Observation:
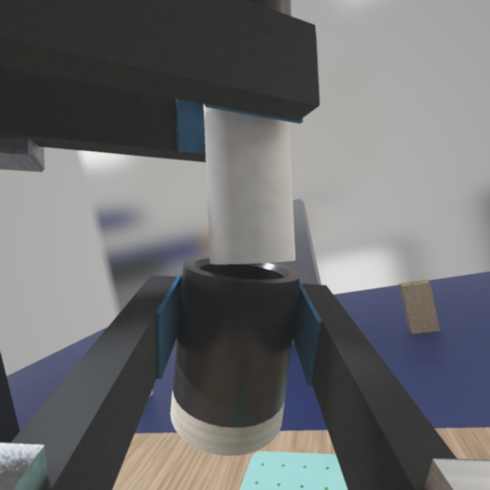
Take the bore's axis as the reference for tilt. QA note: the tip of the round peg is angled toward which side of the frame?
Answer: Right
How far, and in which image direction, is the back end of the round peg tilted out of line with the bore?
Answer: 9° to the left
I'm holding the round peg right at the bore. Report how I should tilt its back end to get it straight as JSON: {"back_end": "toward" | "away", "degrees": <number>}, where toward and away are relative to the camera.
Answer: {"back_end": "toward", "degrees": 8}
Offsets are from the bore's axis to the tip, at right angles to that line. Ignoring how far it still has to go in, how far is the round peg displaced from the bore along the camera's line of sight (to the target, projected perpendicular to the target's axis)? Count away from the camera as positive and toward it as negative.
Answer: -12 mm
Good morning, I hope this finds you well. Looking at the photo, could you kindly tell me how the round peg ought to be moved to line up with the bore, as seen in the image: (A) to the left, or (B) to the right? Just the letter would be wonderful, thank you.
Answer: A
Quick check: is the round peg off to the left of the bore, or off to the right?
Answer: It's off to the right.
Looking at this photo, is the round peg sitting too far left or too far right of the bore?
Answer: It's sitting too far right.
